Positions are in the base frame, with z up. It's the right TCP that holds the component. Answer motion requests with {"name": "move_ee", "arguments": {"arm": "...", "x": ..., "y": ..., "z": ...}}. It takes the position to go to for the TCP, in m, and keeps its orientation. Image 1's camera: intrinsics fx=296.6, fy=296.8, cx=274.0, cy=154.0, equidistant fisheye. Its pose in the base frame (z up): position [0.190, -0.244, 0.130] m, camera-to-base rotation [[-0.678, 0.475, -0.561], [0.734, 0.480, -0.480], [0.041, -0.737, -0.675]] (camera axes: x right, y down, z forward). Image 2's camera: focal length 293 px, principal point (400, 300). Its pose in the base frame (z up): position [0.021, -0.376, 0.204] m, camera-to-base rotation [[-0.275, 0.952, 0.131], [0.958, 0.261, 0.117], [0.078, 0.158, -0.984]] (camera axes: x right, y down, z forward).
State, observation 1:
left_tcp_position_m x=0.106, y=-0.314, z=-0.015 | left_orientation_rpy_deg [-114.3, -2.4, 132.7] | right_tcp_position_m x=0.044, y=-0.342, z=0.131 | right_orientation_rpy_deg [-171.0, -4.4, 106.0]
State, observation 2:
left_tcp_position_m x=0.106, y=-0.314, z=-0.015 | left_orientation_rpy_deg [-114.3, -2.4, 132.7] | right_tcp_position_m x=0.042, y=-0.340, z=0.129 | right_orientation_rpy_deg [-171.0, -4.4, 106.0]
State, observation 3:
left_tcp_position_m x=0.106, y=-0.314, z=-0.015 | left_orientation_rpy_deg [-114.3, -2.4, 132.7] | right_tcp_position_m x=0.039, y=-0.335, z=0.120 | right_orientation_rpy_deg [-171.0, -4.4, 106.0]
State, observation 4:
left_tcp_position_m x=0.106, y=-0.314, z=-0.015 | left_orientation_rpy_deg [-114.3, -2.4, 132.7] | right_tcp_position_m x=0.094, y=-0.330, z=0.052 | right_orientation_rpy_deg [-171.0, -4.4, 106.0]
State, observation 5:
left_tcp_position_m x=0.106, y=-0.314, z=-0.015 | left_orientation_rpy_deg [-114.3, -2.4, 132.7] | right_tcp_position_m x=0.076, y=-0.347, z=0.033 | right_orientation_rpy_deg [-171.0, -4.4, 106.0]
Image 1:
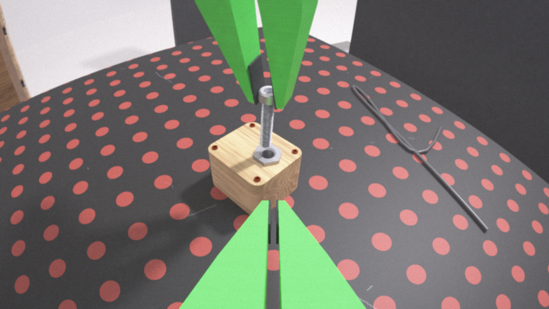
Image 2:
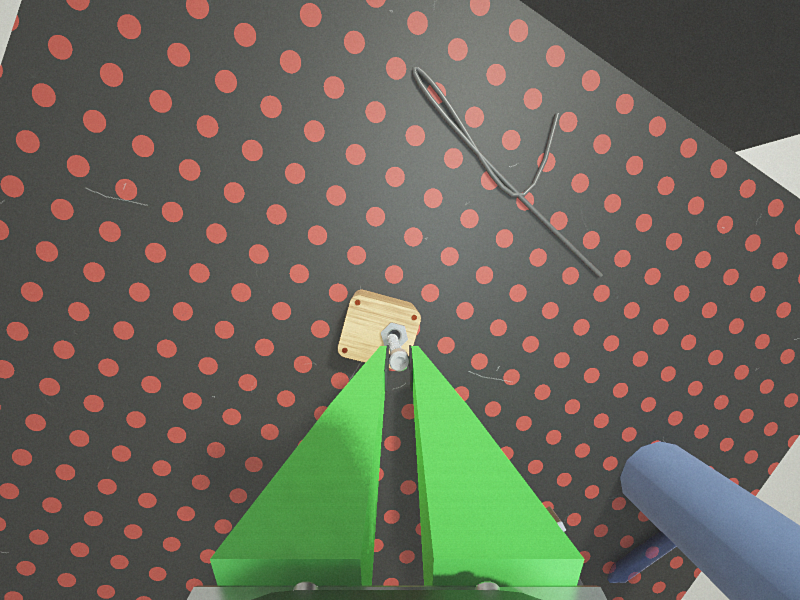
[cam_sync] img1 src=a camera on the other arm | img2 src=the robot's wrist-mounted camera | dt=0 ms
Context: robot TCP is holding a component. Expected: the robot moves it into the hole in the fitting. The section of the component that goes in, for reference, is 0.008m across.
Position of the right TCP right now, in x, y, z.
x=0.076, y=-0.347, z=0.033
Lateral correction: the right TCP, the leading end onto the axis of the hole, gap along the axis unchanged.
{"name": "move_ee", "arguments": {"arm": "right", "x": 0.075, "y": -0.345, "z": 0.033}}
